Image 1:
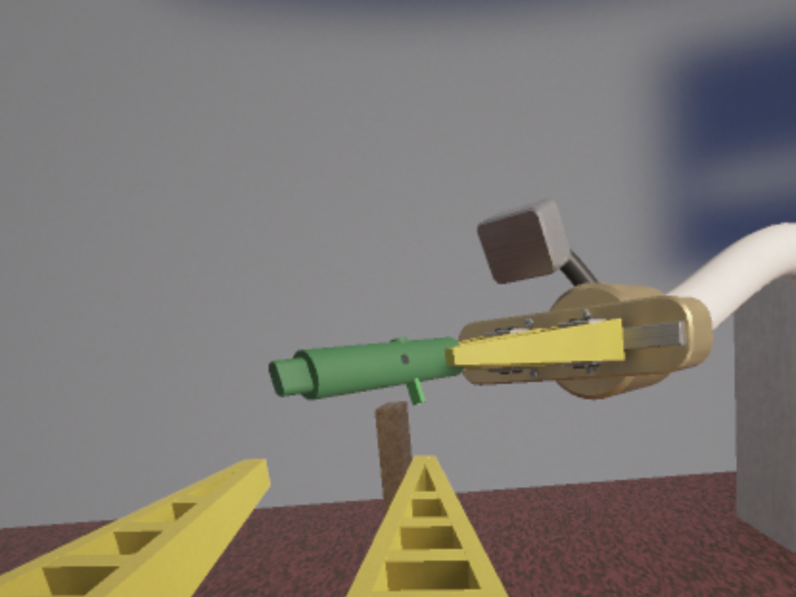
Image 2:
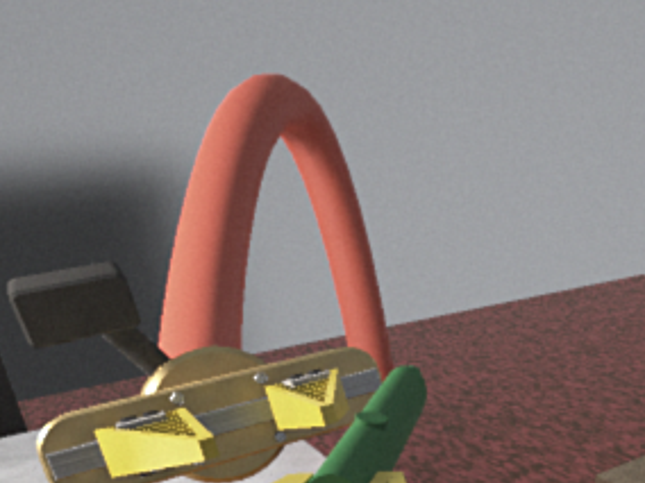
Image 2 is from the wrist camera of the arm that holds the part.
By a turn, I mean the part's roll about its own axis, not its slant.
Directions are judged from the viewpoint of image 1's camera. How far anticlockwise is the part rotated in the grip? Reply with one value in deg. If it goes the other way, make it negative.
13
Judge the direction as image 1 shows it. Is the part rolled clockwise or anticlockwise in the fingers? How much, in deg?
13° anticlockwise
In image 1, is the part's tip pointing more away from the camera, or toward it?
toward
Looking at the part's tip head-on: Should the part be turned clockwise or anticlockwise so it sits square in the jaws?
clockwise
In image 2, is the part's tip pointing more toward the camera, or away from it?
away
